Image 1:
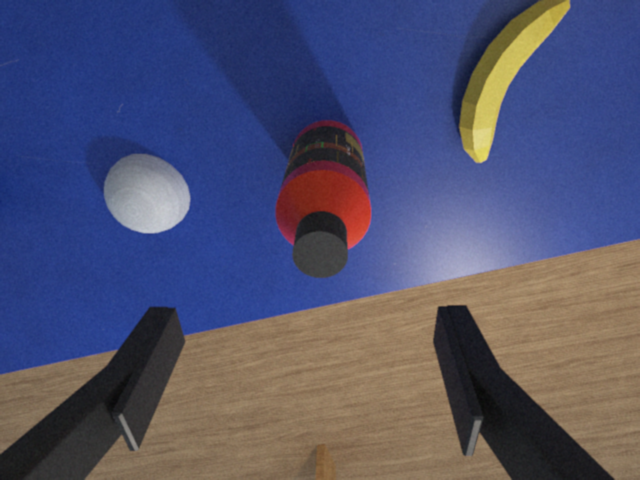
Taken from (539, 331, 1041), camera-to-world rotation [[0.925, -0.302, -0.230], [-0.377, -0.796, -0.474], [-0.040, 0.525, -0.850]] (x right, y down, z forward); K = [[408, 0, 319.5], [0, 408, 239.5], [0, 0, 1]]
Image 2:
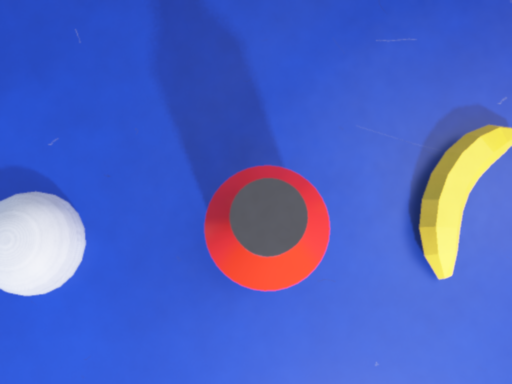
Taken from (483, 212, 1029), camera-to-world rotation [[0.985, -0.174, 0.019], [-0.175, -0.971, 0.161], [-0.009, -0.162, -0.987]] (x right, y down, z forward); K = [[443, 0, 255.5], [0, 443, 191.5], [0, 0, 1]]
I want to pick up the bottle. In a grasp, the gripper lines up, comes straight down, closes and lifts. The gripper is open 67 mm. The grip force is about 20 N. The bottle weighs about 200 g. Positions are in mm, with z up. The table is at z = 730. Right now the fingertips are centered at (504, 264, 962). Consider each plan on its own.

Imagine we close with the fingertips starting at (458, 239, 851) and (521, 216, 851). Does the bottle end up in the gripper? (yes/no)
yes

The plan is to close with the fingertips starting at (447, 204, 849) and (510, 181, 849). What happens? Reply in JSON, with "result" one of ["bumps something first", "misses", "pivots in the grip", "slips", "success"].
{"result": "misses"}

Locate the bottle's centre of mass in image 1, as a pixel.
(325, 186)
